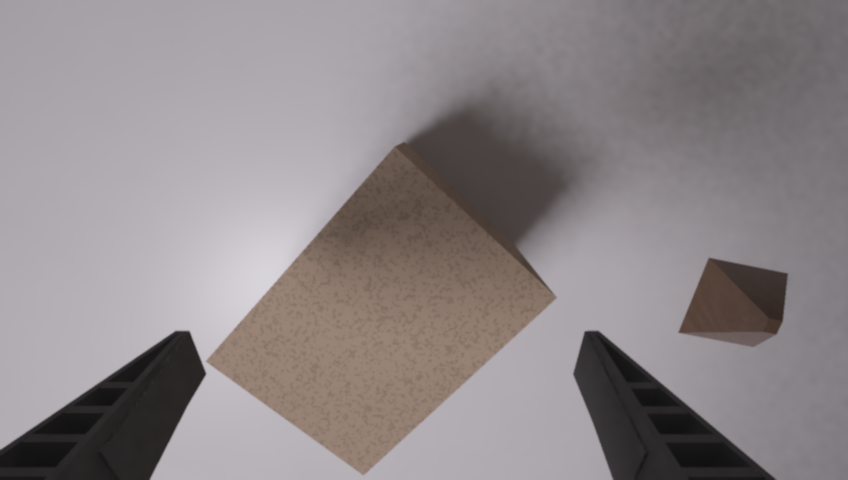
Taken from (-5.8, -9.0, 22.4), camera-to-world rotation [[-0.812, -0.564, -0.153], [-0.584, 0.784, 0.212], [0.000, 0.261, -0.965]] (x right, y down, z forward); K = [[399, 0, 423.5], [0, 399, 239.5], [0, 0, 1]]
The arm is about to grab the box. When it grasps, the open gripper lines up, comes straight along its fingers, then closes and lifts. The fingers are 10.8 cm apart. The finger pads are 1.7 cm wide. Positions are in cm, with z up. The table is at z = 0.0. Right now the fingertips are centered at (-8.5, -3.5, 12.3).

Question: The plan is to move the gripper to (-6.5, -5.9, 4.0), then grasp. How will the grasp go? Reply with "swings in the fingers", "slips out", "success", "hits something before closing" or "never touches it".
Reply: slips out

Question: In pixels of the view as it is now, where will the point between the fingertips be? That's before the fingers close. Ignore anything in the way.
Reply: (396, 197)
